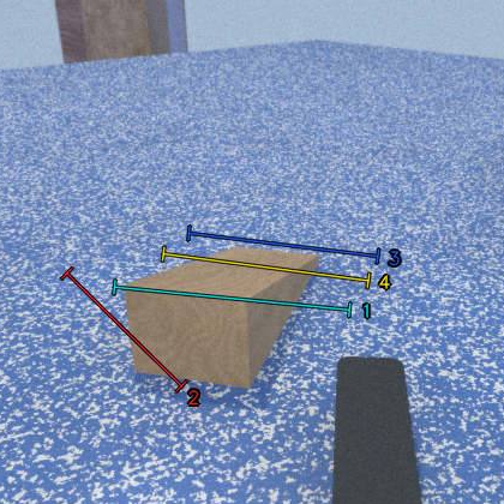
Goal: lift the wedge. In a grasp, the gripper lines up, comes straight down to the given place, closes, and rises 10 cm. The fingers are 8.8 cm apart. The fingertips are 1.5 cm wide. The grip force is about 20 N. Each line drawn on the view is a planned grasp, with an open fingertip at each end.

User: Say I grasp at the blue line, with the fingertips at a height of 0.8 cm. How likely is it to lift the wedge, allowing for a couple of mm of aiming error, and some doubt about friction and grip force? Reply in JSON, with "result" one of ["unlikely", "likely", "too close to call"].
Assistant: {"result": "unlikely"}
